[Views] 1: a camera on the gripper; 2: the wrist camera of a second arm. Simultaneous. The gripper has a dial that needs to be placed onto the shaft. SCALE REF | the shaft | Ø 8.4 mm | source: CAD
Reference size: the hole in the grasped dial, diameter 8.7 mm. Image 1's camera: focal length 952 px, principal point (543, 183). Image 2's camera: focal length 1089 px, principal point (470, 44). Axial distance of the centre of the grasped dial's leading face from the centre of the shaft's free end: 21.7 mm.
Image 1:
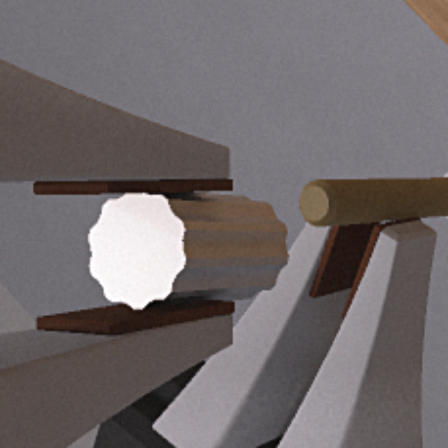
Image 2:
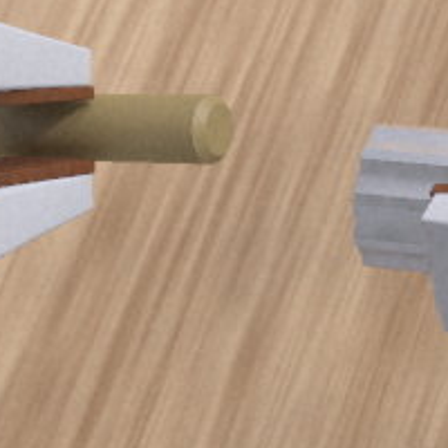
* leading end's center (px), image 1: (245, 247)
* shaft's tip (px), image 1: (314, 203)
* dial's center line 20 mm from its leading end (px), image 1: (152, 248)
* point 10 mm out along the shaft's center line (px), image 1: (275, 205)
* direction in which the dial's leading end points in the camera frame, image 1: [0.31, 0.06, 0.95]
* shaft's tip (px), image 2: (220, 129)
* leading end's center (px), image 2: (376, 193)
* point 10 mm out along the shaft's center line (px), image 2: (295, 130)
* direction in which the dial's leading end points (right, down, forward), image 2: [-0.97, -0.06, 0.22]
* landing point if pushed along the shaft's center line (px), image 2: (204, 187)
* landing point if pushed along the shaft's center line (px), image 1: (334, 238)
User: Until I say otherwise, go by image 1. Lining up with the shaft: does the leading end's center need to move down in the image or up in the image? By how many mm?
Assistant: up, 6.3 mm
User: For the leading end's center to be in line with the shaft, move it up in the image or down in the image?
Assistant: up
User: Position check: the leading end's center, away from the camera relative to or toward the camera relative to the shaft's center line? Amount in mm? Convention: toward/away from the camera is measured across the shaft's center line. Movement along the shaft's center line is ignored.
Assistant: toward, 3.7 mm
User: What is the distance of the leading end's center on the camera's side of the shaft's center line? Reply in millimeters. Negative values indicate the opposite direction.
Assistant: 3.7
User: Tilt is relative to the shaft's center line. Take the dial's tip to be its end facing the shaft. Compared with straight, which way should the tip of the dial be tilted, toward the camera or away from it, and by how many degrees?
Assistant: Toward the camera, 7°
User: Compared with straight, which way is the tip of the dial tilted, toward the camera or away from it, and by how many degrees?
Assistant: Away from the camera, 7°
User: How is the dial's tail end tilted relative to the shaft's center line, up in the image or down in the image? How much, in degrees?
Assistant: up, 4°
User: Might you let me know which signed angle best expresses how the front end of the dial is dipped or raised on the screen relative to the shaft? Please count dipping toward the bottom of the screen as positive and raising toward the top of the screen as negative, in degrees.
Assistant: +4°
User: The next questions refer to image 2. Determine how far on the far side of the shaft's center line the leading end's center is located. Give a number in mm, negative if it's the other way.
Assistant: -2.7
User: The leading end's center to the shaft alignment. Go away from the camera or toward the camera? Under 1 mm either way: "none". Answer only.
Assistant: away
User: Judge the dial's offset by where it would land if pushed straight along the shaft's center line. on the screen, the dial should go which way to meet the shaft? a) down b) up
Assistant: b
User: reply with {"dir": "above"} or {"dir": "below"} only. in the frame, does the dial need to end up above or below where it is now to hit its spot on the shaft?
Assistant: {"dir": "above"}
